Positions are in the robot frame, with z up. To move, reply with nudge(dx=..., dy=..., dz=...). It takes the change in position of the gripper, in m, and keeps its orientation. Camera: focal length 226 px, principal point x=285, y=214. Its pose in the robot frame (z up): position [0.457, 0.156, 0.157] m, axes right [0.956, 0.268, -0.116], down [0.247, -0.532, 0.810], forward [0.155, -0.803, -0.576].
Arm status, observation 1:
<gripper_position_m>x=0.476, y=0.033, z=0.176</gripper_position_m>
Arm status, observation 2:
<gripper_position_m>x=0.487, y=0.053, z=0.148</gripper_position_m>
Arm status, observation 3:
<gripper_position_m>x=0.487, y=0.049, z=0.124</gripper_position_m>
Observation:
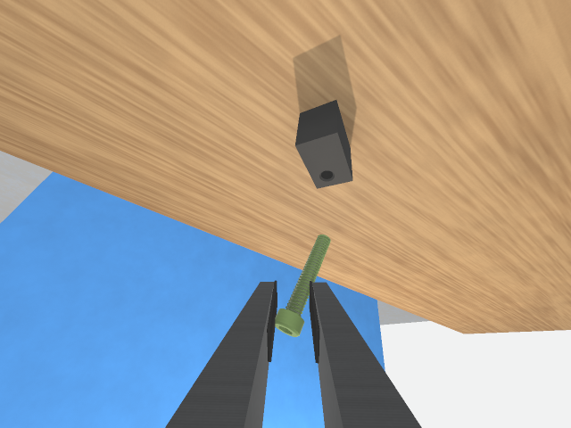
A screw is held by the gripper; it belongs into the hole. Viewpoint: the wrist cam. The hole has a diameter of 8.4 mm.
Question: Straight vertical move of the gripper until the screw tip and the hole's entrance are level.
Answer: nudge(dx=0.000, dy=0.000, dz=-0.054)
